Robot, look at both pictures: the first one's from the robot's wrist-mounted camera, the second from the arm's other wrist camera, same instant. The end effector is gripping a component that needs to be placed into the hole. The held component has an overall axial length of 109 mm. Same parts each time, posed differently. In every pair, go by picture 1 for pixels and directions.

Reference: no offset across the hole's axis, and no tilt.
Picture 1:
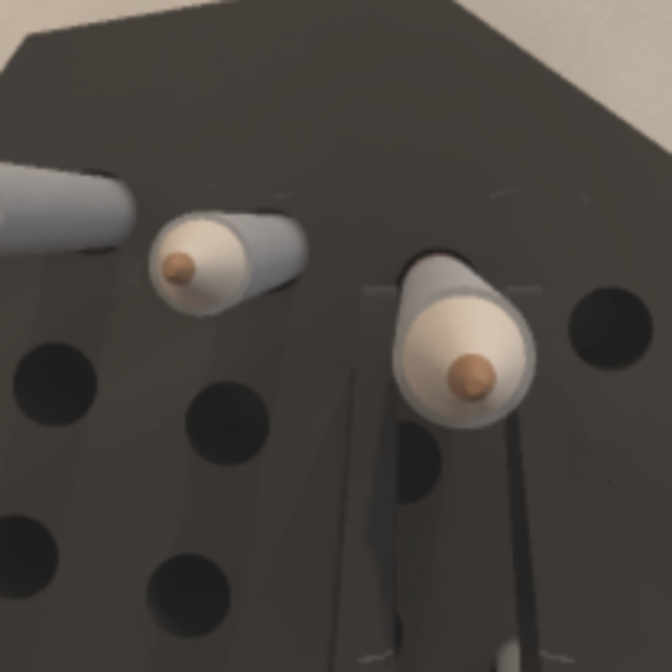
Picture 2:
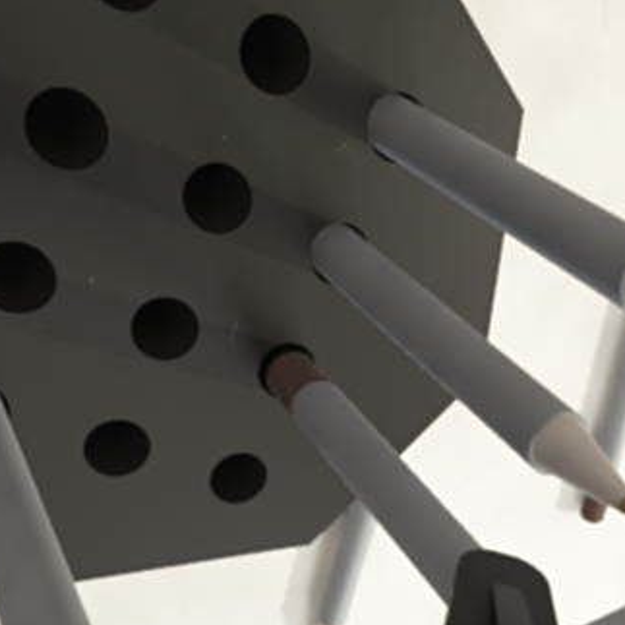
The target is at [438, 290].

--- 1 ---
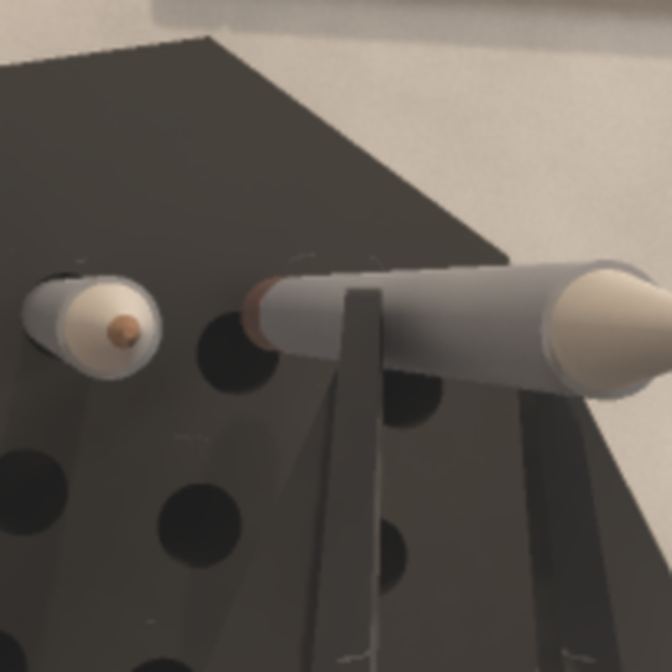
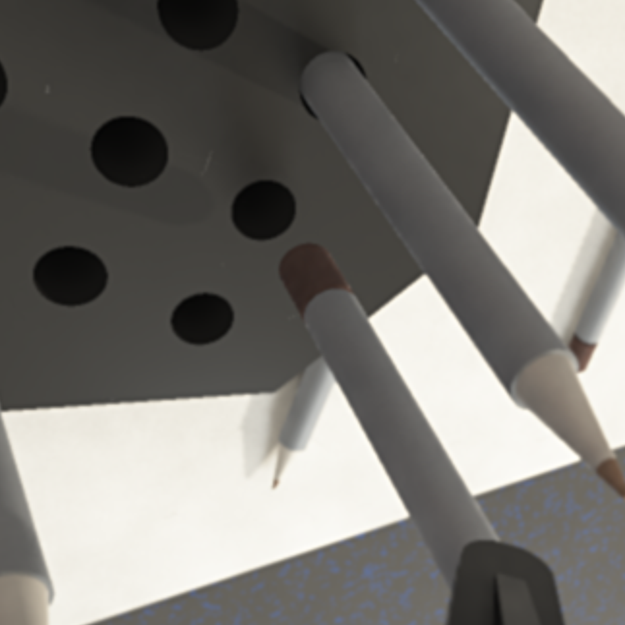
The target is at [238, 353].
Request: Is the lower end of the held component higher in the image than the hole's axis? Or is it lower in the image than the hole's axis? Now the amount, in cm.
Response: 0.42 cm higher

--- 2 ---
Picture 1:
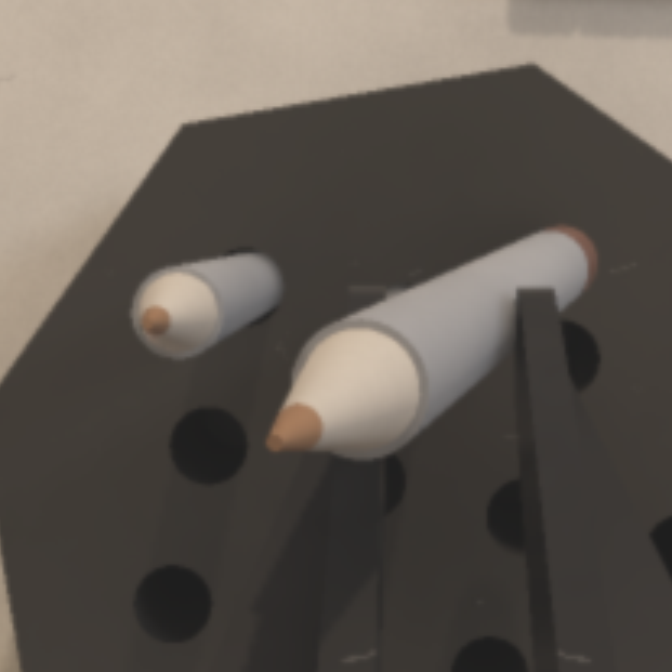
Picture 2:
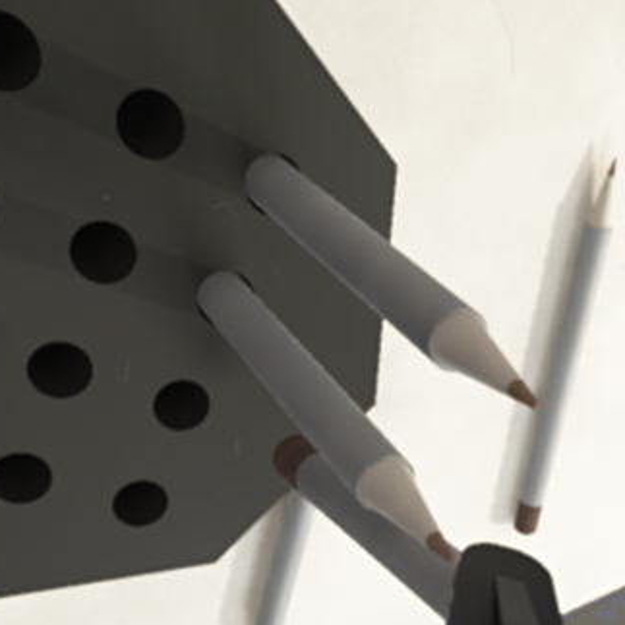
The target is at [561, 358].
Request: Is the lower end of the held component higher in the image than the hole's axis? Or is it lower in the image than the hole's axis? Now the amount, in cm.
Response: 1.15 cm higher

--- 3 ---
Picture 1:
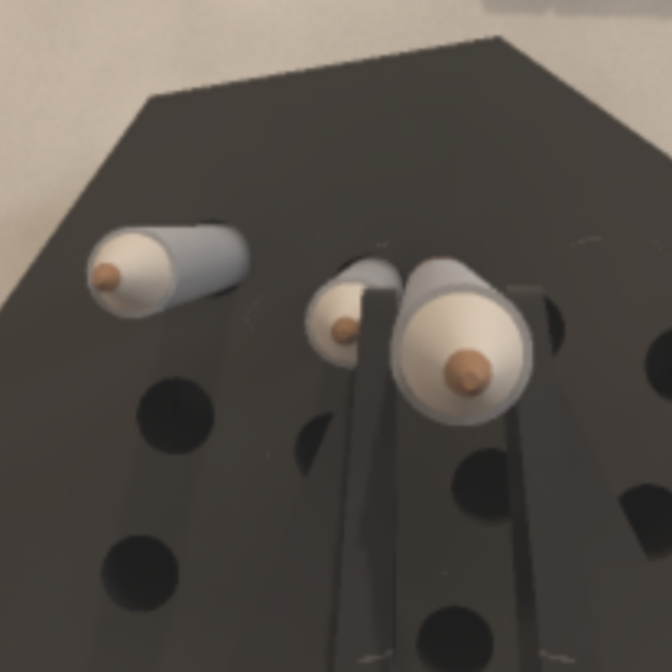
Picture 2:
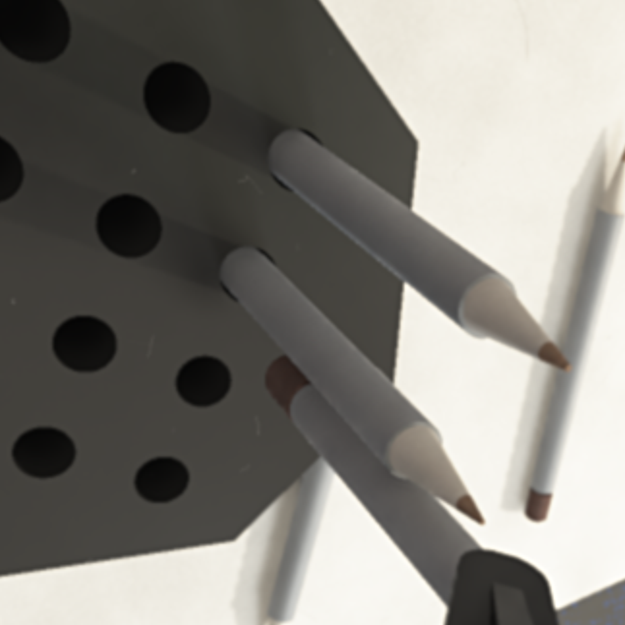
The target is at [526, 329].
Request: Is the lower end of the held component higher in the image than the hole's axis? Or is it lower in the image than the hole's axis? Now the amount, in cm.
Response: 0.49 cm higher

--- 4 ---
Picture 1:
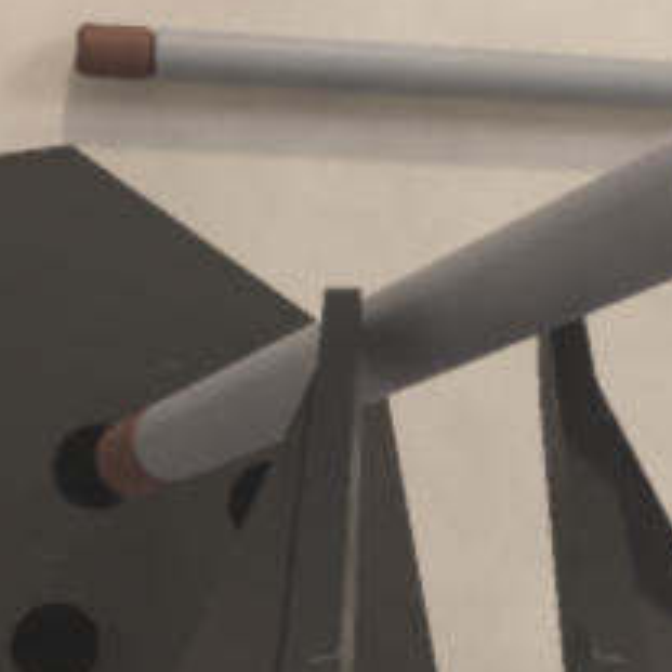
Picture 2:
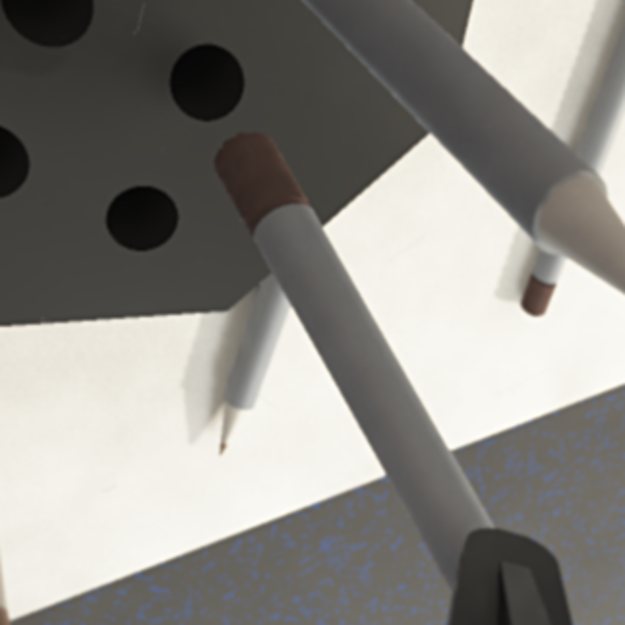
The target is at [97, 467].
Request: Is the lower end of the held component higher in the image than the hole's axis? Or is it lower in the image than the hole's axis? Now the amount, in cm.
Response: 0.07 cm higher
